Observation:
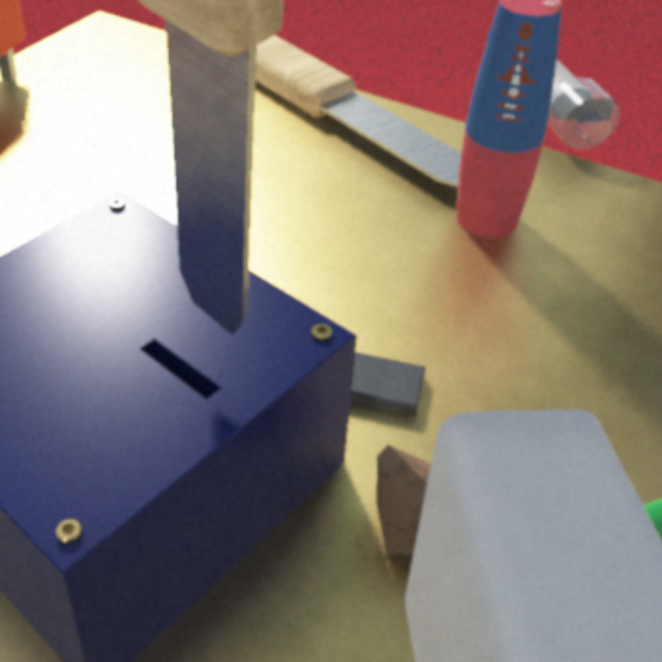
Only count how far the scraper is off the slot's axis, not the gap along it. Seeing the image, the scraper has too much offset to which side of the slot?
The right
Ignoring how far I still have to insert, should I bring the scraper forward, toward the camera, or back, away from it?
I should bring it forward.
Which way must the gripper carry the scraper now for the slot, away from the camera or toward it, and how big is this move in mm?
Toward the camera, 2.1 mm.
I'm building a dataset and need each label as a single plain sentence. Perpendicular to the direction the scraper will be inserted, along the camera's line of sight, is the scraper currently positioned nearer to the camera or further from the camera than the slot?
It is positioned further from the camera.
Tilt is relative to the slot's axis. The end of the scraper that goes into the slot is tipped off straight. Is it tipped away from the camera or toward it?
away
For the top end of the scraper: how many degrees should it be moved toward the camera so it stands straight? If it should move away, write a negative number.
-10°
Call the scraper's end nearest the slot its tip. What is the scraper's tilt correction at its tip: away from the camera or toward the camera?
The tip needs 10° toward the camera.
